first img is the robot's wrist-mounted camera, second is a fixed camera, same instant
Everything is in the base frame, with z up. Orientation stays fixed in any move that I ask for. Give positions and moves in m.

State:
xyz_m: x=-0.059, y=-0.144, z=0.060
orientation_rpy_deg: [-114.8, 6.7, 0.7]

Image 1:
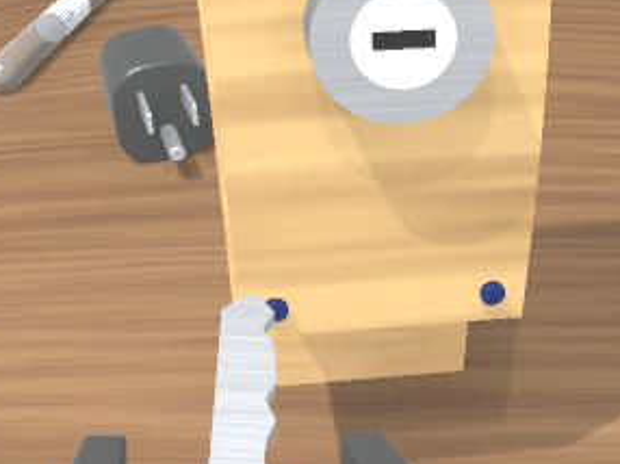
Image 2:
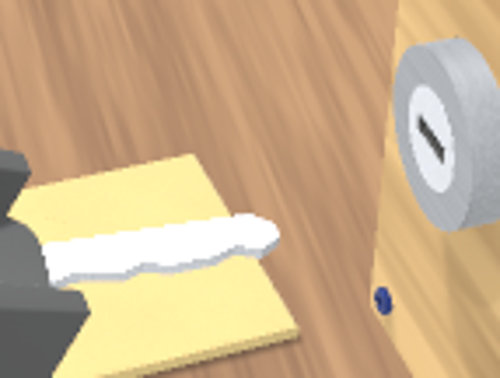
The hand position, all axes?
x=-0.059, y=-0.144, z=0.060
